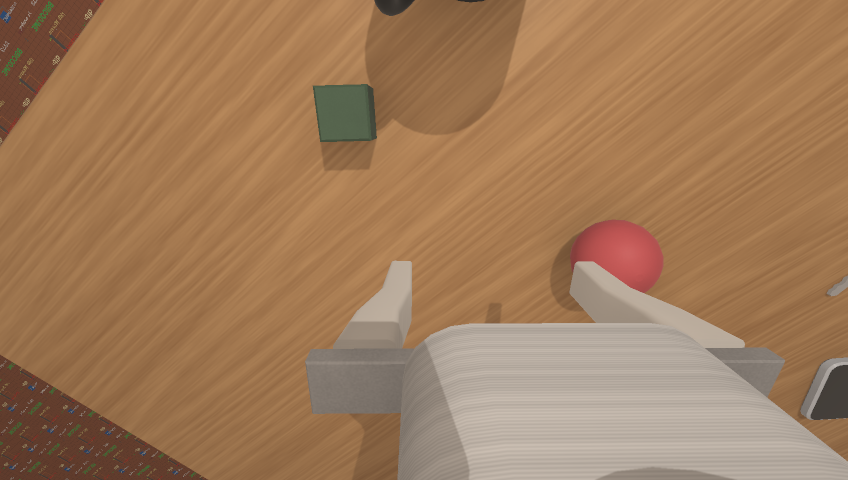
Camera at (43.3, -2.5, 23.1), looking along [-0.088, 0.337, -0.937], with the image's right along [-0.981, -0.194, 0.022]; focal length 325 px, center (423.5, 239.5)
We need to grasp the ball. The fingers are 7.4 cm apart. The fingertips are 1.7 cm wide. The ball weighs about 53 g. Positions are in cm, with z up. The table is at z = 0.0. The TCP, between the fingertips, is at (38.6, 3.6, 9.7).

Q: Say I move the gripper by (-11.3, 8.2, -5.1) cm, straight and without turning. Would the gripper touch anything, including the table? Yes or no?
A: No
